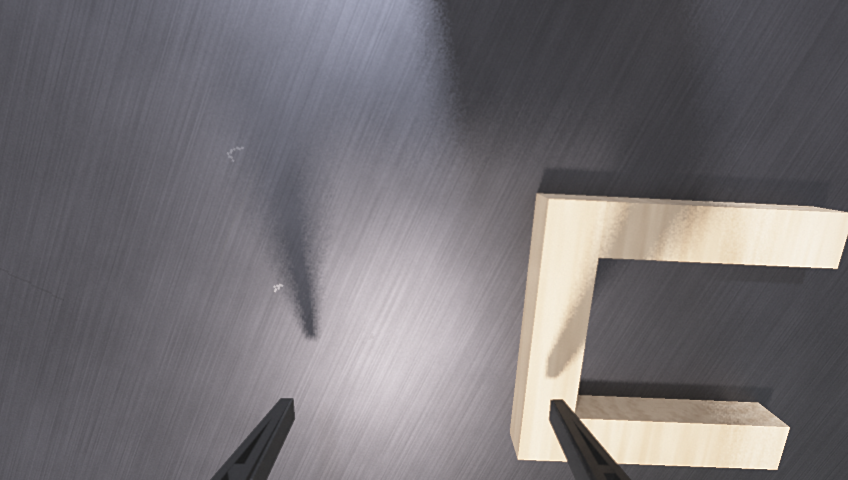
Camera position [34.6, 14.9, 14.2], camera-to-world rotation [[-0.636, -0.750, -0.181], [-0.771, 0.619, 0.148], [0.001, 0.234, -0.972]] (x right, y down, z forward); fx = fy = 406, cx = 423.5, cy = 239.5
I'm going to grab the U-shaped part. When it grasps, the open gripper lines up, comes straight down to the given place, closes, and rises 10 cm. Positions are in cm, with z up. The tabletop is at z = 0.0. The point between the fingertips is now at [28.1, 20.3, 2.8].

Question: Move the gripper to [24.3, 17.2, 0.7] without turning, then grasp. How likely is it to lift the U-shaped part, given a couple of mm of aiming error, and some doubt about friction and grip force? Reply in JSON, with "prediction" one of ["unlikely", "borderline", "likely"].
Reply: {"prediction": "likely"}
